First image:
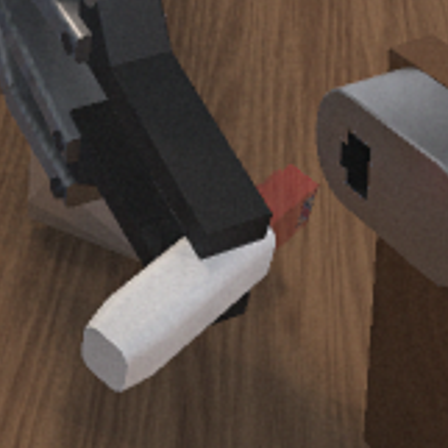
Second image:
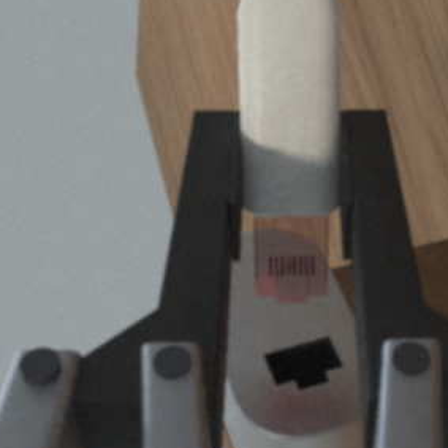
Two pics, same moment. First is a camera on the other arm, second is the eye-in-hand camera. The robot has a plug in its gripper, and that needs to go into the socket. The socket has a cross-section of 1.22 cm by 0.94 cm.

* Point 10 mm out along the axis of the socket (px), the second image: [303, 322]
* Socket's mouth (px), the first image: [357, 165]
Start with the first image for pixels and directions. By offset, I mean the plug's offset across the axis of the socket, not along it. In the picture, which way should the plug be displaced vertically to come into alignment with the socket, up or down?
Up
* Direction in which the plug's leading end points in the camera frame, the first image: [0.66, -0.48, 0.58]
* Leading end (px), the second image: [291, 287]
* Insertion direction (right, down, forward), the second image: [-0.01, 0.75, 0.66]
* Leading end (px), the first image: [299, 193]
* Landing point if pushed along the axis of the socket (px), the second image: [292, 347]
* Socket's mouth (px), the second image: [303, 360]
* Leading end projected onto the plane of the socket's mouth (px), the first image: [368, 170]
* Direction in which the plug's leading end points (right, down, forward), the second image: [-0.01, 0.93, 0.35]
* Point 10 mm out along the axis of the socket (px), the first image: [314, 180]
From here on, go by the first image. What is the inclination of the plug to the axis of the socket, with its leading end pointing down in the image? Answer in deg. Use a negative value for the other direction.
-17.1
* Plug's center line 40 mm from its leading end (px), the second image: [289, 49]
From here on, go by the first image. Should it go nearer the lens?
No
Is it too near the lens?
Yes
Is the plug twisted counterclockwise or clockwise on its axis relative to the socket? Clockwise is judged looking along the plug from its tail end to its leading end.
Clockwise
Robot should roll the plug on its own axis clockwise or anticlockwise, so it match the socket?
anticlockwise
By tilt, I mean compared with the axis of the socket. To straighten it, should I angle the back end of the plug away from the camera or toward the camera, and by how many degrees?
Away from the camera, 11.1 degrees
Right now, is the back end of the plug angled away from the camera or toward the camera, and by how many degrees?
Toward the camera, 11.1 degrees
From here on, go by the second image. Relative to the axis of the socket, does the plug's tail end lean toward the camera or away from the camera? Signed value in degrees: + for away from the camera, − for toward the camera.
20.3
